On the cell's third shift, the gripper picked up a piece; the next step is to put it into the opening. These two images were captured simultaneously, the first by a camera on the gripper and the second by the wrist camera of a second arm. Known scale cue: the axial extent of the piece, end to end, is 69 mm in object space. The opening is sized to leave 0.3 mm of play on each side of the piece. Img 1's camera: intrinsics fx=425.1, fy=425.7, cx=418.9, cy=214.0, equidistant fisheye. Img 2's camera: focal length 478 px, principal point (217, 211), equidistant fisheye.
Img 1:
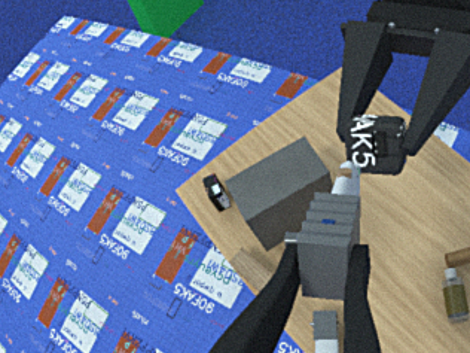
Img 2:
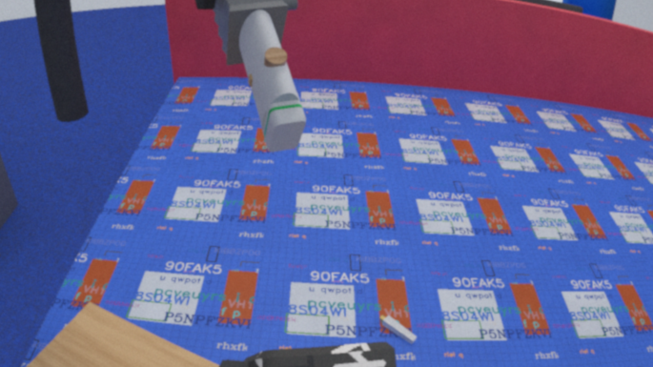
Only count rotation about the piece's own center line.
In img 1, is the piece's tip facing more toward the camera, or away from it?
away

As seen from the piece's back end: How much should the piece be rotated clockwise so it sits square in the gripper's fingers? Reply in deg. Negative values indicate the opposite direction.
-6
